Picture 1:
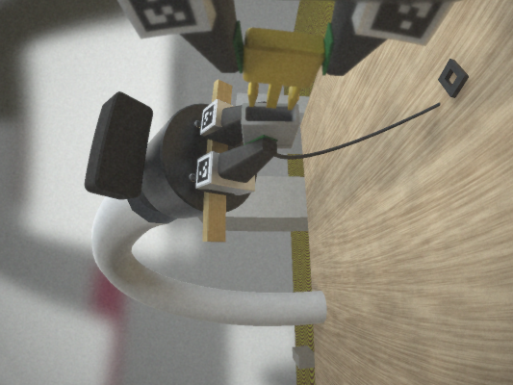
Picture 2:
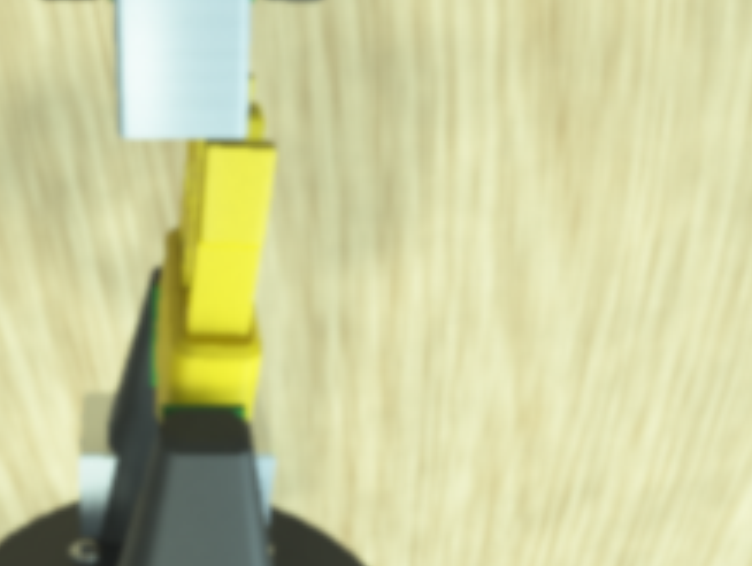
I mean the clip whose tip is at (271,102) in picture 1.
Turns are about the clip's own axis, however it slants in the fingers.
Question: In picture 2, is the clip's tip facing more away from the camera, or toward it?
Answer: toward

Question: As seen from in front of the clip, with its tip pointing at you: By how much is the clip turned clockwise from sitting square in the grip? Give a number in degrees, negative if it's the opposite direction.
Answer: 0

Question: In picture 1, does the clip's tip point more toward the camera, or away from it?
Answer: away

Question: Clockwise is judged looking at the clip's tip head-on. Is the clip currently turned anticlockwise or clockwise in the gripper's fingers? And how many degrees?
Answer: 0°
